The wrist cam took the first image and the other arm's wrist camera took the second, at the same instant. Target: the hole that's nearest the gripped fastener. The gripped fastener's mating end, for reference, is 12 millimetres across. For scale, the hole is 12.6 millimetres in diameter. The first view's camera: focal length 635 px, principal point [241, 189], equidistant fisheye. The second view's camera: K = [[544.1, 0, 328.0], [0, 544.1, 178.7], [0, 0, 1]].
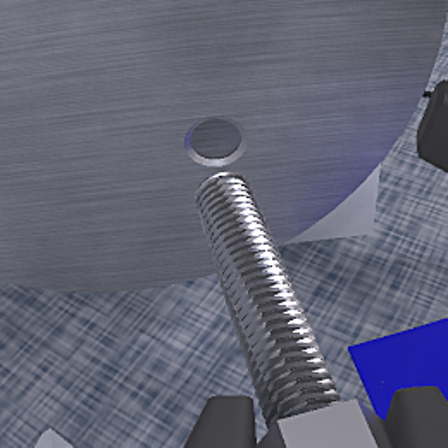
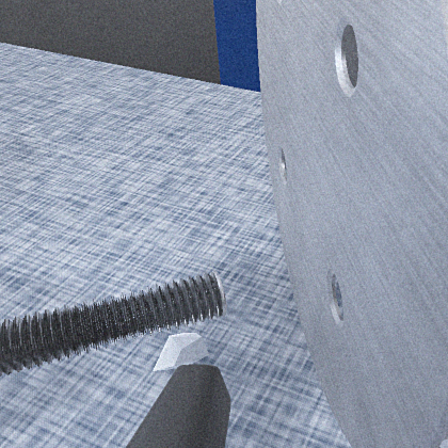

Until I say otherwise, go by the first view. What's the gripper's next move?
Swing the gripped fastener's back end 9° left and 3° away from the camera, pivoting on its tip. Move the gripped fastener 9 mm away from the camera. Then guide it straight in.
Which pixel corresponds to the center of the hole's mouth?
[215, 142]
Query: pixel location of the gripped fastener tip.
[222, 193]
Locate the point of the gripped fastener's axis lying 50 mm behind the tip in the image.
[297, 396]
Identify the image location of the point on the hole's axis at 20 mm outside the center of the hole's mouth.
[221, 195]
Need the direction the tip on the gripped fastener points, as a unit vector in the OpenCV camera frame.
[-0.24, -0.60, 0.76]
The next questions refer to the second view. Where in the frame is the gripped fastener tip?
[220, 293]
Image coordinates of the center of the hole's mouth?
[334, 298]
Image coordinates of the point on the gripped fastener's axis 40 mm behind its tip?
[39, 338]
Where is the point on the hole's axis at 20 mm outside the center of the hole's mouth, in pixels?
[260, 311]
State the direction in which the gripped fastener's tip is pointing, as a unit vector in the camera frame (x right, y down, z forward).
[0.91, -0.16, 0.39]
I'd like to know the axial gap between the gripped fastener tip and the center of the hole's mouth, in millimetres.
30 mm
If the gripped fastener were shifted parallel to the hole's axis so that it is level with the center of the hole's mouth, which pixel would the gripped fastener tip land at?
[336, 273]
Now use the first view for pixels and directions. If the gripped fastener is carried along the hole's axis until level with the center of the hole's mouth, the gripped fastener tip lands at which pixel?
[213, 111]
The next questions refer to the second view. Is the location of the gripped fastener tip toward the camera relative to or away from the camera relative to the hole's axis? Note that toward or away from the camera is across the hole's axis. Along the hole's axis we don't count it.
Toward
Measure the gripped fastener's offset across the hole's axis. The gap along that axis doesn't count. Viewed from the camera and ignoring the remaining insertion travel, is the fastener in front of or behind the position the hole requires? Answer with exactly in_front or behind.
in_front
